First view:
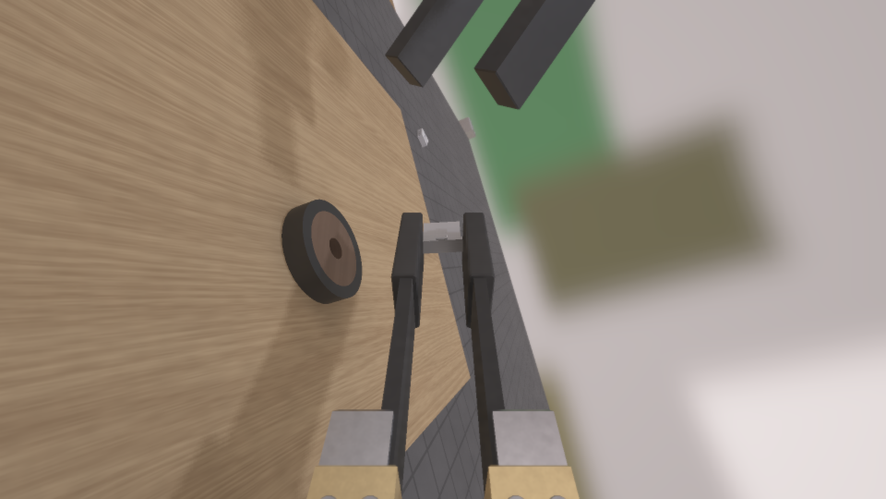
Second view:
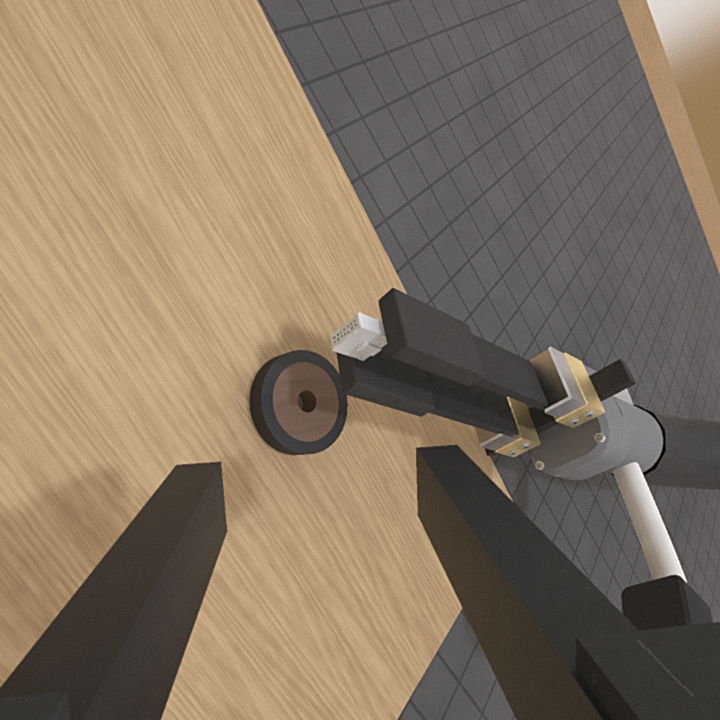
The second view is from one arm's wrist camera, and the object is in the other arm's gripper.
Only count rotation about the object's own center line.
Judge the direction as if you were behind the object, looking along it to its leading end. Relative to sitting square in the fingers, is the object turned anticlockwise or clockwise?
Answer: Anticlockwise

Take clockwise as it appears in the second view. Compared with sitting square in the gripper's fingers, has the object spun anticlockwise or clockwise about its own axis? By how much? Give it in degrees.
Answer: 3.3° clockwise
